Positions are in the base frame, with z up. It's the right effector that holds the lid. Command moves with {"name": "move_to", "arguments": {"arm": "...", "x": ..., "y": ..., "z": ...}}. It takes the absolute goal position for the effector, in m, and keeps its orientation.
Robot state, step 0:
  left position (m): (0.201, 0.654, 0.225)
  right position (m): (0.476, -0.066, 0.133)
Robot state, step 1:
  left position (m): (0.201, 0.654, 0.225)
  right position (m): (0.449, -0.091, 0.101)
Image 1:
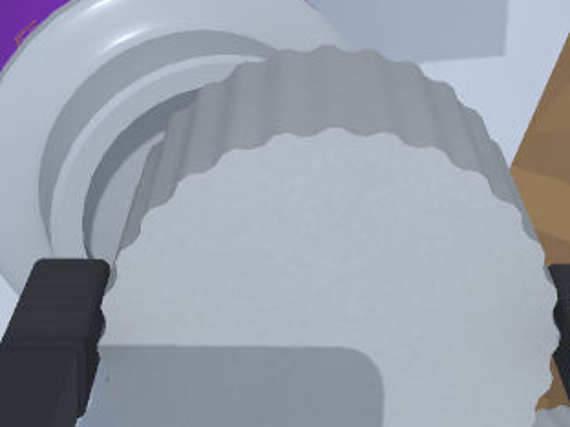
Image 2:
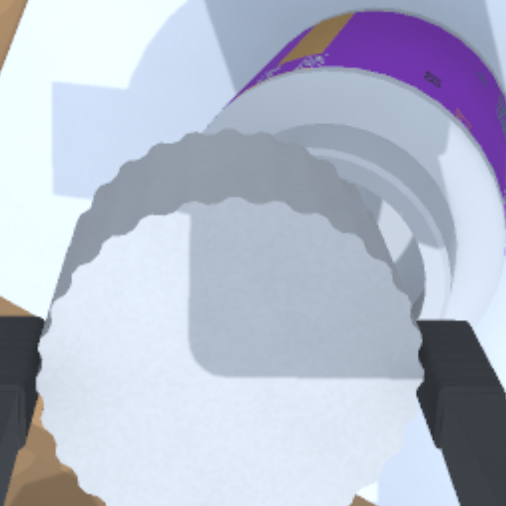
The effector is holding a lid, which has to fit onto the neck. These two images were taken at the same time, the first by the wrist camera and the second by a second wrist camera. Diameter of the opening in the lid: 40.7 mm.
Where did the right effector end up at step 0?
(0.476, -0.066, 0.133)
